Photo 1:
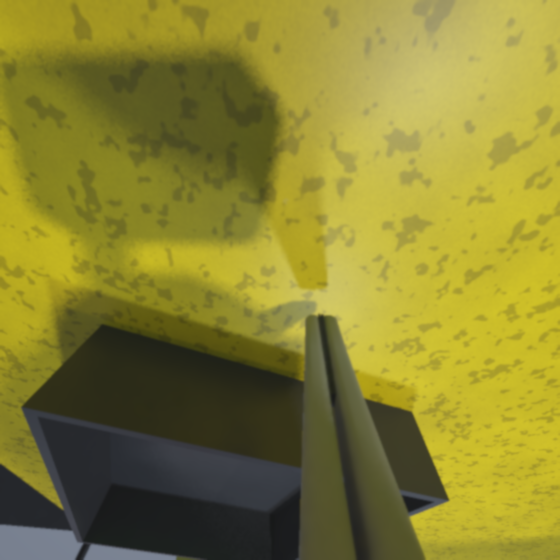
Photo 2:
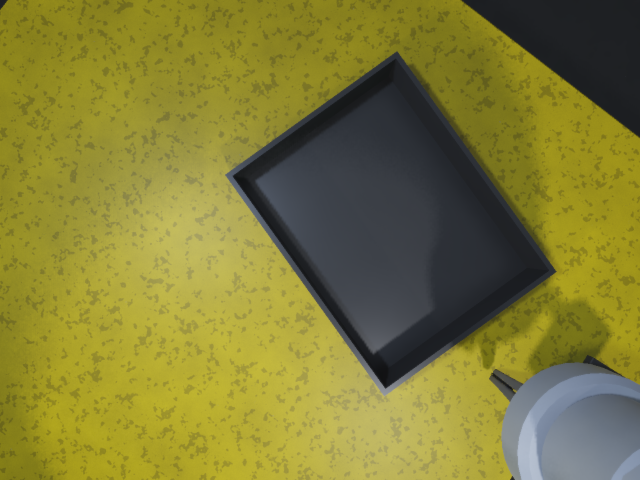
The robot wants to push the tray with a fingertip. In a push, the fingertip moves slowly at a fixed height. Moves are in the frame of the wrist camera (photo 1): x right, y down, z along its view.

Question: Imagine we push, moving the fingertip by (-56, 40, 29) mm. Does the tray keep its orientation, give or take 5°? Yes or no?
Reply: No

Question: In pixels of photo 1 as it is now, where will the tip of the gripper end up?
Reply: (189, 395)
